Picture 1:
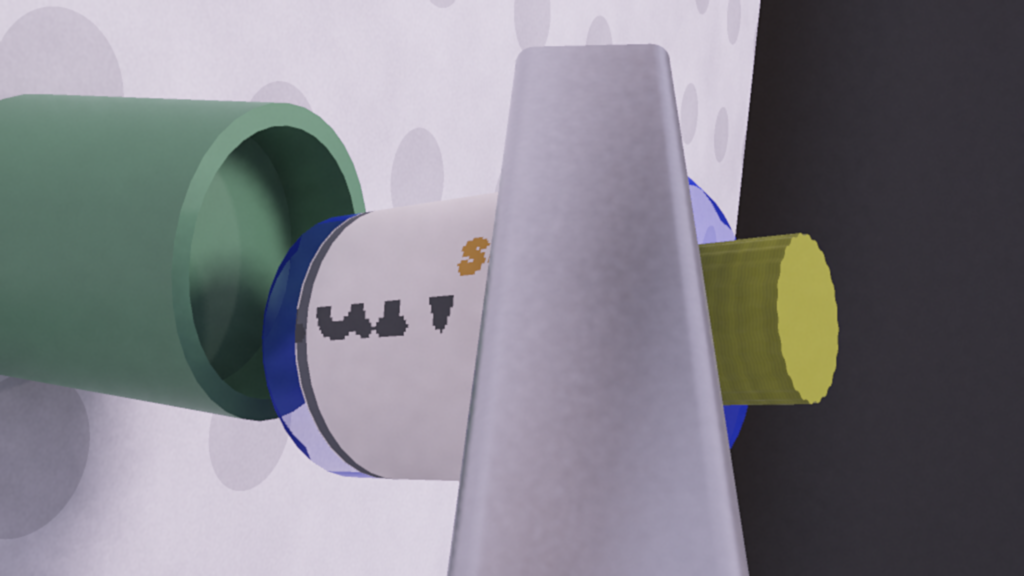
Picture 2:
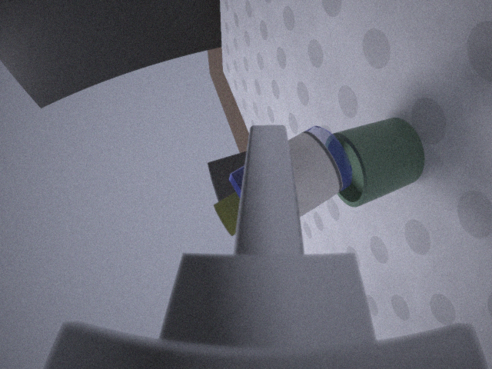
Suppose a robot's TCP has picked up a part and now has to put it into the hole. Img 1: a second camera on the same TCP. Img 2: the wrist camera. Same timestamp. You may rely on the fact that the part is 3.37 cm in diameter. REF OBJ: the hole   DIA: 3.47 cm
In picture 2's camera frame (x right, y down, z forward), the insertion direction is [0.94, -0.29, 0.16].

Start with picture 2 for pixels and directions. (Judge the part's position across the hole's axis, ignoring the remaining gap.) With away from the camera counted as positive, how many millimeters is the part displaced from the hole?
-7 mm
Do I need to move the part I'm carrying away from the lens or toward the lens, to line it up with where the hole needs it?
I need to move it away from the lens.
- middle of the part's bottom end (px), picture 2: (333, 154)
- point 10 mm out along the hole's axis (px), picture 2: (327, 176)
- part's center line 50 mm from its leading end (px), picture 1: (701, 324)
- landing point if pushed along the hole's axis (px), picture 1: (304, 339)
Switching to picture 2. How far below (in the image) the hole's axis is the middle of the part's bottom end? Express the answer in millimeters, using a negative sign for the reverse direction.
-9
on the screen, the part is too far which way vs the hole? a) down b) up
b
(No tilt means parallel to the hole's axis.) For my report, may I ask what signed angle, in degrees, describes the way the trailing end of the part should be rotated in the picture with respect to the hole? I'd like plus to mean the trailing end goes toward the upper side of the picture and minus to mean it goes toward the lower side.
+13°
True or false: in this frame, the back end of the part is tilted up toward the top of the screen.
False
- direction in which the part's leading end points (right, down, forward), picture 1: [-0.82, 0.07, 0.57]
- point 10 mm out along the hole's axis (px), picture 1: (348, 270)
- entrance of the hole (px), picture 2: (343, 170)
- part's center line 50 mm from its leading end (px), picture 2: (244, 207)
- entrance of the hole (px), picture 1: (282, 263)
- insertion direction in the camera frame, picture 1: [-0.90, -0.10, 0.42]
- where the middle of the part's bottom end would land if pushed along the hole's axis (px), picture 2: (344, 151)
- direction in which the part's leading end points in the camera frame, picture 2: [0.86, -0.50, 0.06]
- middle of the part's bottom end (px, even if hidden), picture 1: (349, 346)
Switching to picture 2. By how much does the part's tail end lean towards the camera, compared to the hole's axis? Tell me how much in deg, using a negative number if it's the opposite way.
-6
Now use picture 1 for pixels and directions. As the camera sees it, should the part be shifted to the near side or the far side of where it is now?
the near side
